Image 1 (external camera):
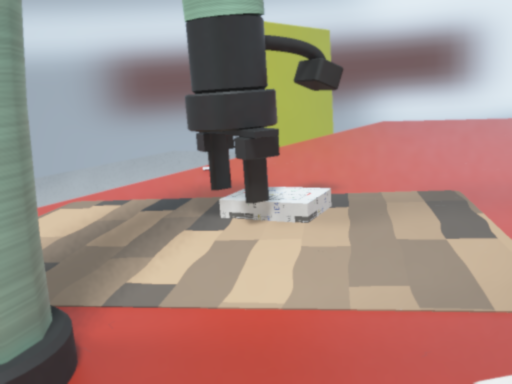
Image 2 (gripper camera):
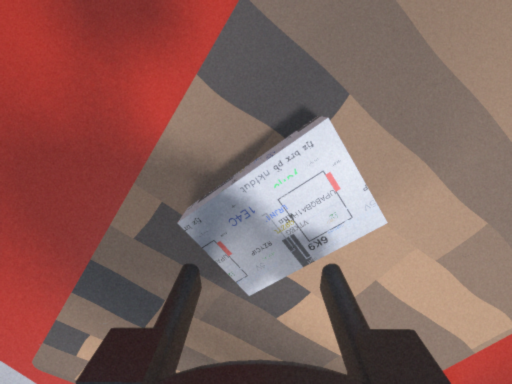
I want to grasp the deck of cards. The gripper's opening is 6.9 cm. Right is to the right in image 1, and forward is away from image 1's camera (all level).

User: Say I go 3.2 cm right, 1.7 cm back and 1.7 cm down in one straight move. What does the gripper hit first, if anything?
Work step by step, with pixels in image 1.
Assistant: Path of the gripper's tip: [238, 194] to [273, 214]
Height above the table: 2.1 cm to 0.4 cm
After 1.0 cm, a finger hits the deck of cards at [239, 191].
Answer: The deck of cards
